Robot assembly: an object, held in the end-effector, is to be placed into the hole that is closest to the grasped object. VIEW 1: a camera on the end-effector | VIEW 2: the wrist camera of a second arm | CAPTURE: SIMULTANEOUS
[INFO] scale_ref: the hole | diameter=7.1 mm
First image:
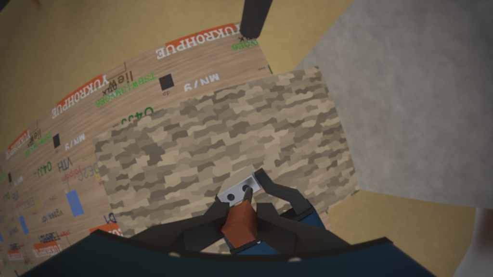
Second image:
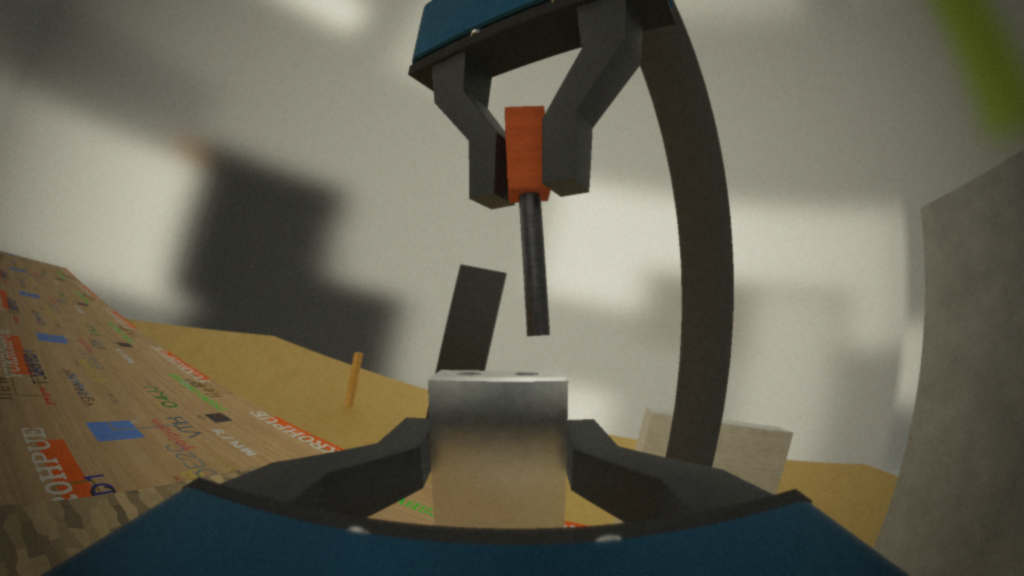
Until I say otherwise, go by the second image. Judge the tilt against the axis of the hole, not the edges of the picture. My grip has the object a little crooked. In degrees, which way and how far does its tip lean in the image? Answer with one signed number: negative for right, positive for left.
-3°
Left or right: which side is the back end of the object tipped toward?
Left
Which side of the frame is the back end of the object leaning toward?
Left
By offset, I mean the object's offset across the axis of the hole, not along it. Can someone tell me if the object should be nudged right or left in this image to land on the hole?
It should be nudged left.
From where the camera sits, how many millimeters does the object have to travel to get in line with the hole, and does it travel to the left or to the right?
3.4 mm, to the left
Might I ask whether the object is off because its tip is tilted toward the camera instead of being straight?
Yes
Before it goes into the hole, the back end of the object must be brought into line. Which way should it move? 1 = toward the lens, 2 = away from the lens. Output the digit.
1
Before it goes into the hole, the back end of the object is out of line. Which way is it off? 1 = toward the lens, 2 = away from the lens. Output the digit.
2
